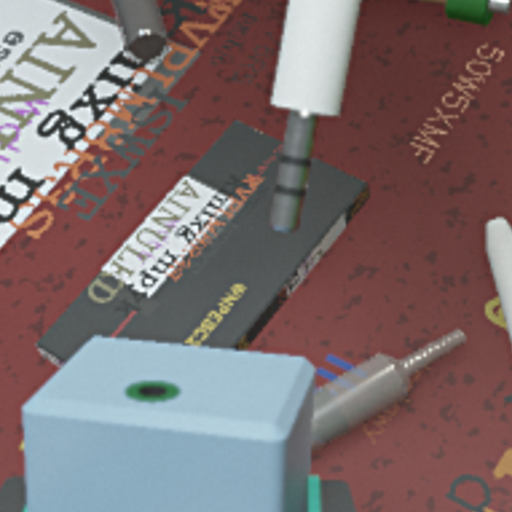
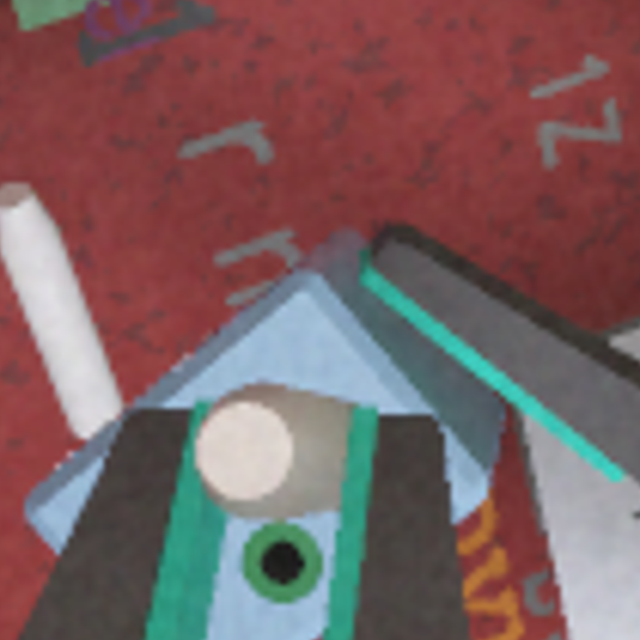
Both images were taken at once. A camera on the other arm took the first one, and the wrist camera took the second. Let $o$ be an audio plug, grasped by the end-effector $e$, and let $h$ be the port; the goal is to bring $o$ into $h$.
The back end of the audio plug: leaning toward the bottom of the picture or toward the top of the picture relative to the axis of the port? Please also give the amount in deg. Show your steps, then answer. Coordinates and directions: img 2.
Tip at (354, 455)
50 mm back along its center line: (259, 451)
If it were straight, that would be at (266, 626)
The difference has a component of 171.3 px toward the top of the picture
At about 17.87 px/mm, that's 171.3 / 17.87 = 9.6 mm
Its back end leans asin(9.6 / 50) = 11° that way, so its tip points toward the bottom of the picture
So: 11° up
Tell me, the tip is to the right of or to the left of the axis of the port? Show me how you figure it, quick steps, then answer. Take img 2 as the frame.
Tip at (354, 455), port at (282, 562)
Gap along the axis ≈ 20.3 mm
Pushed straight in, it lands at (378, 408)
Its miss has a component of 97.2 px right
Scale that way ≈ 11.99 px/mm
Offset = 97.2 / 11.99 = 8.1 mm
So: Right
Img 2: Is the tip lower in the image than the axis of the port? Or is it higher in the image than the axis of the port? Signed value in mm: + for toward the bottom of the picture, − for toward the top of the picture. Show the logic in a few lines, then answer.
Tip at (354, 455), port at (282, 562)
Gap along the axis ≈ 20.3 mm
Pushed straight in, it lands at (378, 408)
Its miss has a component of 154.9 px toward the top of the picture
Scale that way ≈ 11.93 px/mm
Offset = 154.9 / 11.93 = 13.0 mm
So: -13.0
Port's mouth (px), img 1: (152, 391)
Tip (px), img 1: (283, 230)
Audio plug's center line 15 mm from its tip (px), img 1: (306, 101)
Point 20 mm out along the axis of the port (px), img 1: (152, 232)
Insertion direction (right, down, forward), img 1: [-0.03, 0.94, 0.35]
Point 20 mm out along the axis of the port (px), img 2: (248, 623)
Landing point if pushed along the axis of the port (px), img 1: (277, 389)
